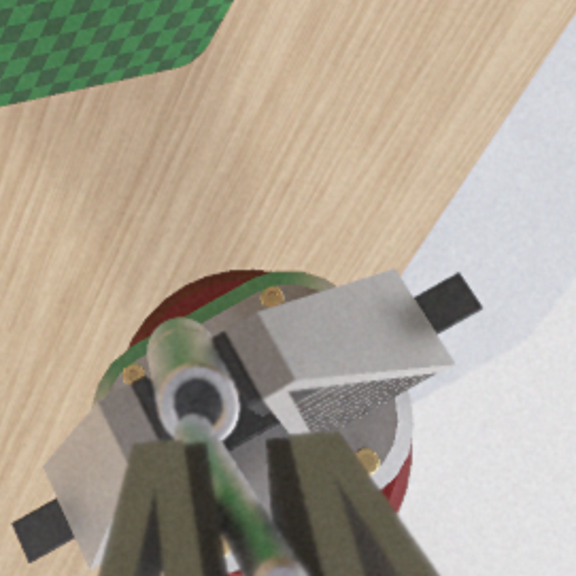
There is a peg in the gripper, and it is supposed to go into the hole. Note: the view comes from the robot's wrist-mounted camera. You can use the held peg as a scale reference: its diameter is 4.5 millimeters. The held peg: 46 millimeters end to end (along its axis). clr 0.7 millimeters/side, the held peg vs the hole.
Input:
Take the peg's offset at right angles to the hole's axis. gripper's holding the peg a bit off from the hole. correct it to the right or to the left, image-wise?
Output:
to the right

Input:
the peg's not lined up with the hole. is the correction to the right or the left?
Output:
to the right

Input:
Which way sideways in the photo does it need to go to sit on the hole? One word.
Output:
right

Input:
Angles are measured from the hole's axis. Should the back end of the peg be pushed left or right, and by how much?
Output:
Left, 4°

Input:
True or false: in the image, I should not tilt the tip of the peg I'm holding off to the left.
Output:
True

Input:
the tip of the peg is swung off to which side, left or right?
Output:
left

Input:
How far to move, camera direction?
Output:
2 mm toward the camera.

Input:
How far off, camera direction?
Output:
2 mm too far from the camera.

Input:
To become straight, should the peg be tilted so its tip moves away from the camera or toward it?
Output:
It should be tilted so its tip moves toward the camera.

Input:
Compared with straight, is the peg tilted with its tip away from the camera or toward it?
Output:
It's tilted with its tip away from the camera.
